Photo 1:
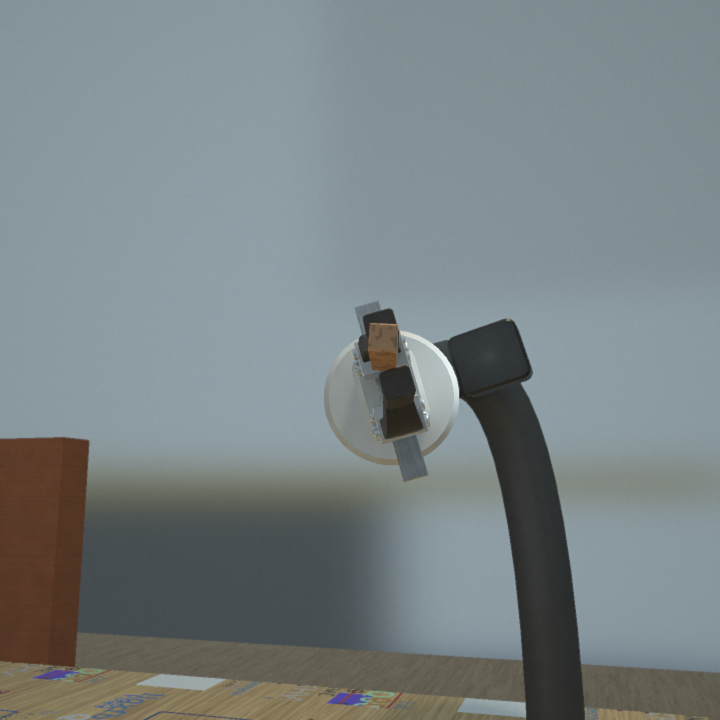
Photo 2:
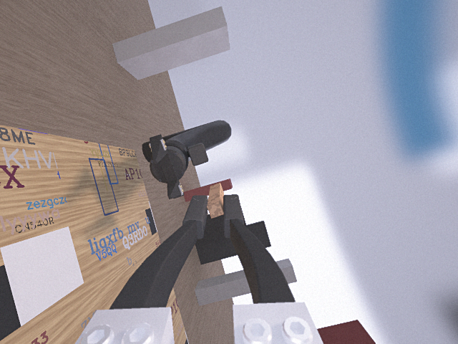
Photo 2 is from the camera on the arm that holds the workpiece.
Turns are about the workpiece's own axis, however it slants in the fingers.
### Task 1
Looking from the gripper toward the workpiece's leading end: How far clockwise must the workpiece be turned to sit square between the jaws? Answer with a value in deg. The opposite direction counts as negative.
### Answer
19
